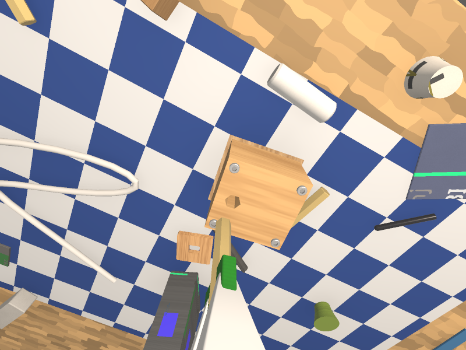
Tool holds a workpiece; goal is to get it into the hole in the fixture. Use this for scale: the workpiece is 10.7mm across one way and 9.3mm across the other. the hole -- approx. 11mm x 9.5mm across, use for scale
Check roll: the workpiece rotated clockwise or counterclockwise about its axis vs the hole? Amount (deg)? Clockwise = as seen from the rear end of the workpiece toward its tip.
0°
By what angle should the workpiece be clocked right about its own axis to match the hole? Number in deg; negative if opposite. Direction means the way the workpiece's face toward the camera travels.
0
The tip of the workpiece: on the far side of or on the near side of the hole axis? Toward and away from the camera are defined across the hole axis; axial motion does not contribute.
far side
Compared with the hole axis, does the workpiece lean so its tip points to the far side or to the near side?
near side
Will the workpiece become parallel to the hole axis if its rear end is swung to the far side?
no
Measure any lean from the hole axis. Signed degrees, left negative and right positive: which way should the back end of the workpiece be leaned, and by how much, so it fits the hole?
-3°
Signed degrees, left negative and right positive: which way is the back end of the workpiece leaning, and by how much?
+3°
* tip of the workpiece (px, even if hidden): (223,223)
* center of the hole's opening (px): (232,201)
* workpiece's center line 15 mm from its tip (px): (222,238)
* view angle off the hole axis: 30°
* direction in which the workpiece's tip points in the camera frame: [0.00, -0.46, 0.89]
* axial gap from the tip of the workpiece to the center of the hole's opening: 4 mm
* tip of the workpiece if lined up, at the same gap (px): (232,205)
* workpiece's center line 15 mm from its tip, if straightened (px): (221,236)
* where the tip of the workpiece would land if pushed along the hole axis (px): (224,219)
